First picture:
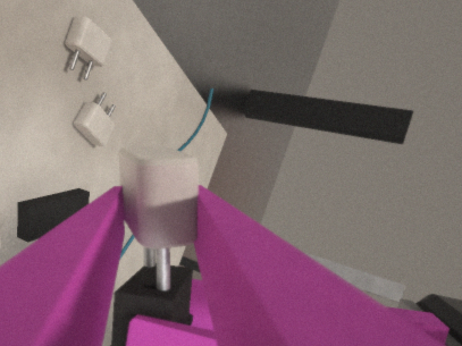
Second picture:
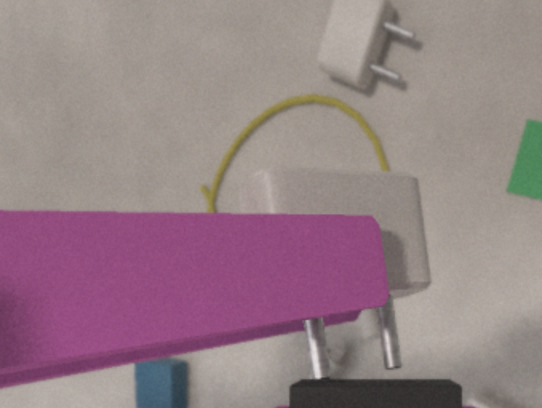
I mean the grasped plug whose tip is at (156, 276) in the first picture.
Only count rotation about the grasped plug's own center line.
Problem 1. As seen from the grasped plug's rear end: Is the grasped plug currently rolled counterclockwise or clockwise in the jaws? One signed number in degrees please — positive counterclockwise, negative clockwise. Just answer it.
14

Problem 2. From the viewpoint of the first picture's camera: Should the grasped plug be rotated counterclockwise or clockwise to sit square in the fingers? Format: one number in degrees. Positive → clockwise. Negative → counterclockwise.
14
